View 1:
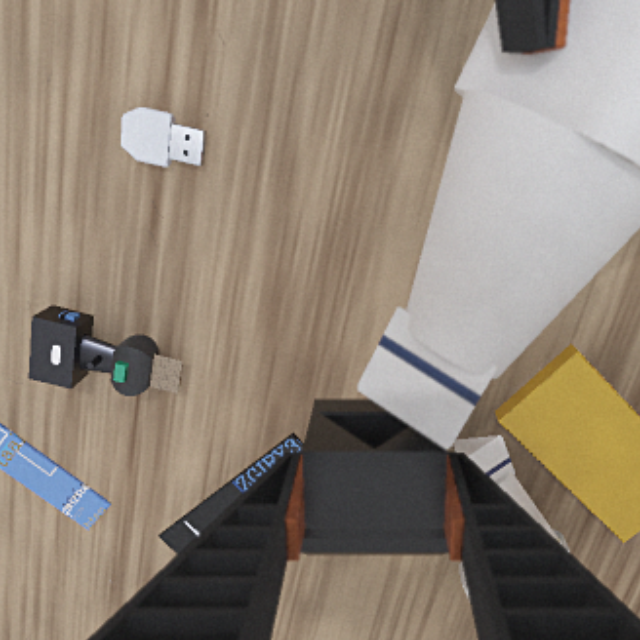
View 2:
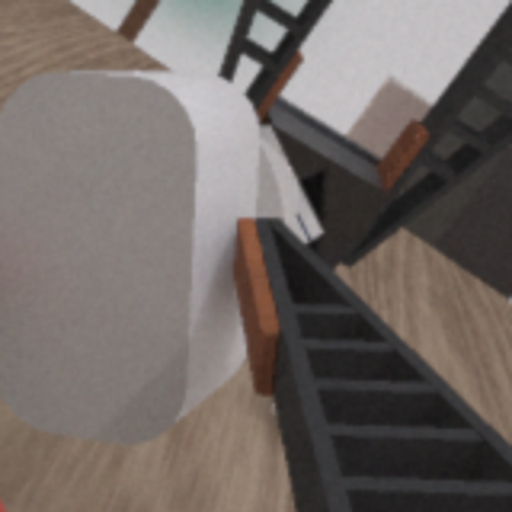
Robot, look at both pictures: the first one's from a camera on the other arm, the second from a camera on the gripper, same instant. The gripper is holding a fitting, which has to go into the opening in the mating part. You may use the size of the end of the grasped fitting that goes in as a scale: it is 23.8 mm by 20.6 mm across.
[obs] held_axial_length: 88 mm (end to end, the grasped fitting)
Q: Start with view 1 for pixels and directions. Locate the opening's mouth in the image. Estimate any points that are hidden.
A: (374, 422)
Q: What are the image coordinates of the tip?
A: (413, 415)
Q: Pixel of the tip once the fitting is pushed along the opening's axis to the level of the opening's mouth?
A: (412, 430)
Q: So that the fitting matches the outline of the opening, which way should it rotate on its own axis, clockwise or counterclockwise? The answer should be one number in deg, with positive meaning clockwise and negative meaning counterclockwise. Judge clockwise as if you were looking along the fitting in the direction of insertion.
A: 33
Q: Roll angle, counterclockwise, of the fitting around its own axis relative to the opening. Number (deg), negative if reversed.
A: 33
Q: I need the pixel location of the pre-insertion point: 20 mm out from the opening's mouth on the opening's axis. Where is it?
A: (374, 334)
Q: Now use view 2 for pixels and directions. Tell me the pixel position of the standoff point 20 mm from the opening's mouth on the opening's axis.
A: (298, 265)
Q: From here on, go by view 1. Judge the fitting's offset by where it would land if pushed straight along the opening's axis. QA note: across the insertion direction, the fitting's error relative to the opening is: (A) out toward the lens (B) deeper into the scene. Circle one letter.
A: A
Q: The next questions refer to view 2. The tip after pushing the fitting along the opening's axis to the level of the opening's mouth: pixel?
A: (266, 186)
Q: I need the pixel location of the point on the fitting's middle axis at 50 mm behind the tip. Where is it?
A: (185, 223)
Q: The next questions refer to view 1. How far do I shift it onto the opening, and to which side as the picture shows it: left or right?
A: 8.4 mm to the left
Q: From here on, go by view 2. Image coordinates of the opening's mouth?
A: (285, 225)
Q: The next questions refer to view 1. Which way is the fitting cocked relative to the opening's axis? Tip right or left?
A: left
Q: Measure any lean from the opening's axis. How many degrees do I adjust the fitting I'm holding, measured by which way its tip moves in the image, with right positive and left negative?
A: 26°
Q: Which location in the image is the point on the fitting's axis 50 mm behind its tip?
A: (536, 193)
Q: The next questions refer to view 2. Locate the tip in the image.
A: (267, 193)
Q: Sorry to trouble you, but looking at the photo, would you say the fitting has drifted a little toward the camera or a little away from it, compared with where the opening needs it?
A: toward
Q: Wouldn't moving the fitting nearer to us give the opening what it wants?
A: No
